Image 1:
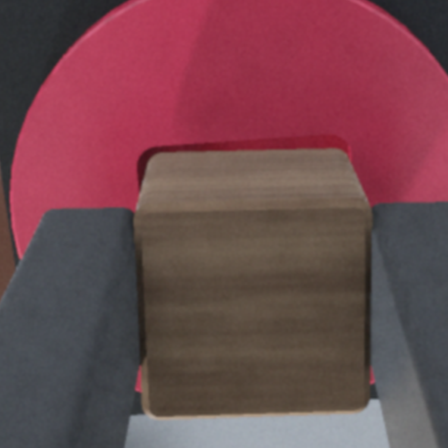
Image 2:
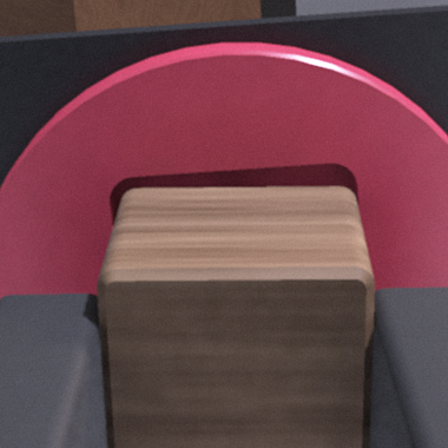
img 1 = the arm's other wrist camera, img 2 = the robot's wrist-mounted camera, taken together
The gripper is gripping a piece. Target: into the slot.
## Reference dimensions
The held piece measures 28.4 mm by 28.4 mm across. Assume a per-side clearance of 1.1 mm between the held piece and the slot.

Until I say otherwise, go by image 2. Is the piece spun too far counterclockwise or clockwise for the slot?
Clockwise
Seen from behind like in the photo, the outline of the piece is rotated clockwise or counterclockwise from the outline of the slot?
clockwise
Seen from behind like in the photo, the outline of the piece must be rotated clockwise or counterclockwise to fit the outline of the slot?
counterclockwise
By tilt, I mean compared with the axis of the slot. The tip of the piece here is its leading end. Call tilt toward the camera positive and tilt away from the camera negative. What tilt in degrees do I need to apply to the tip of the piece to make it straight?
-4°
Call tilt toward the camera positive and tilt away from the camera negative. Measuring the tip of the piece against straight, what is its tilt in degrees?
+4°
